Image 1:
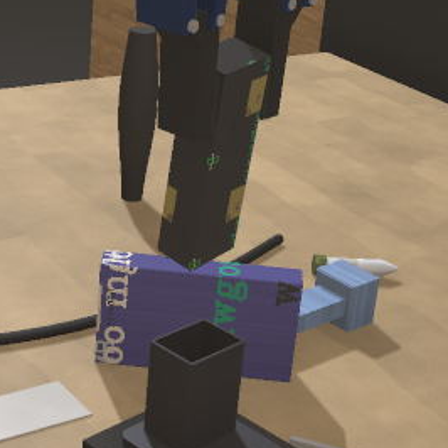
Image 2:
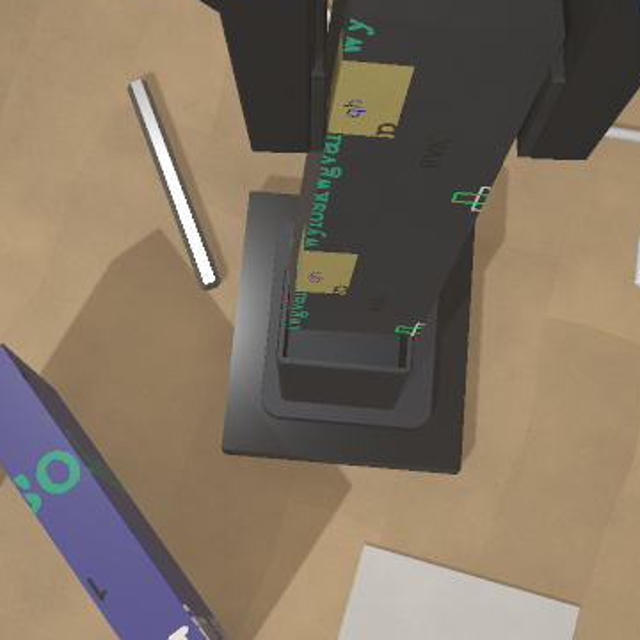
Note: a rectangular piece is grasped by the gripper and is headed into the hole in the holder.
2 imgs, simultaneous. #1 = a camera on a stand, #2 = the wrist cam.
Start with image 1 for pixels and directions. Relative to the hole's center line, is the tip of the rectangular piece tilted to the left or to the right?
Left

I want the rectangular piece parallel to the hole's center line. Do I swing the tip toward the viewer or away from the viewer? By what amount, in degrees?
10 degrees toward

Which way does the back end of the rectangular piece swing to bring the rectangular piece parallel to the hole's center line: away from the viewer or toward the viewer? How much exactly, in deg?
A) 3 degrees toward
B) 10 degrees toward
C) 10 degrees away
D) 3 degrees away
C

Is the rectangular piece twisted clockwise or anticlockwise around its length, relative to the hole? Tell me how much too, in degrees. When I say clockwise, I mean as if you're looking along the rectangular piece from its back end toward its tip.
4 degrees anticlockwise

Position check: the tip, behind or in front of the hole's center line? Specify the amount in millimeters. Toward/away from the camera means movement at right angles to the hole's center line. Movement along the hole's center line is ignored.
4.2 mm behind

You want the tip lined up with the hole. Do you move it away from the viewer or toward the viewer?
Toward
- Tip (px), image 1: (195, 248)
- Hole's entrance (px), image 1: (198, 340)
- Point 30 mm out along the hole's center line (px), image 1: (204, 280)
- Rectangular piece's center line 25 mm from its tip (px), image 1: (203, 200)
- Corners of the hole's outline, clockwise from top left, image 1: (153, 340), (204, 320), (242, 340), (191, 362)
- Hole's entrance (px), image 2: (347, 319)
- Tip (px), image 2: (353, 291)
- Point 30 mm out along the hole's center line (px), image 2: (352, 282)
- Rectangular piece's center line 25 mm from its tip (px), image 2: (372, 232)
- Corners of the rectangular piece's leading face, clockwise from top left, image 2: (290, 247), (416, 255), (418, 336), (288, 328)
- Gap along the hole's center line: 42.7 mm
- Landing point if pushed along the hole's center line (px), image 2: (346, 342)
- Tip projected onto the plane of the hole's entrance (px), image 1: (187, 335)
